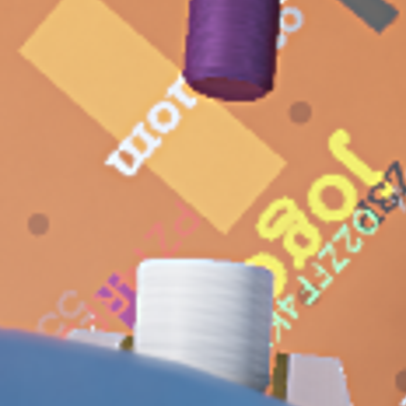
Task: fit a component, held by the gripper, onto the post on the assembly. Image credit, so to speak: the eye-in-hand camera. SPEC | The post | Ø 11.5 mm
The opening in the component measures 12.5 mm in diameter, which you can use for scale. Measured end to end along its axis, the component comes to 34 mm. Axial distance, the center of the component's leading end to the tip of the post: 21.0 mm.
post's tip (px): (227, 90)
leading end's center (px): (207, 267)
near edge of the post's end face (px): (228, 78)
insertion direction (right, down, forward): [0.09, -0.99, 0.09]
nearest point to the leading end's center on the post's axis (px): (211, 255)
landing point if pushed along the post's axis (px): (222, 110)

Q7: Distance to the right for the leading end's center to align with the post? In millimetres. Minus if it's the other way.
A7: 0.4

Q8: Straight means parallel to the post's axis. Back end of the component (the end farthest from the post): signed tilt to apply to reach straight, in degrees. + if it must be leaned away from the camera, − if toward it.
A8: -3°

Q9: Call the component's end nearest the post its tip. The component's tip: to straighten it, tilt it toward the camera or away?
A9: Away, by 3°.

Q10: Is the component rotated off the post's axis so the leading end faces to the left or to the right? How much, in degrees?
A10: 2 deg left

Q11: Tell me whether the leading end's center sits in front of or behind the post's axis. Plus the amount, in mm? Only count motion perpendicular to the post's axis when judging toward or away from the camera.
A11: 8.7 mm behind

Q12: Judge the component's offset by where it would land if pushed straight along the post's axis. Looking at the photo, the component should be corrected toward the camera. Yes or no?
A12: Yes
